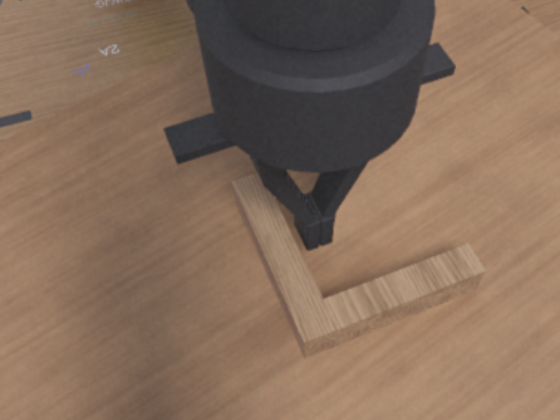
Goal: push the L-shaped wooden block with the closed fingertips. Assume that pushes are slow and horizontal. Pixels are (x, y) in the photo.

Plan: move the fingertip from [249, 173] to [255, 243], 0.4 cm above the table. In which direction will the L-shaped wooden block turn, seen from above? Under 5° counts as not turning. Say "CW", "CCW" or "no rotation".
CCW
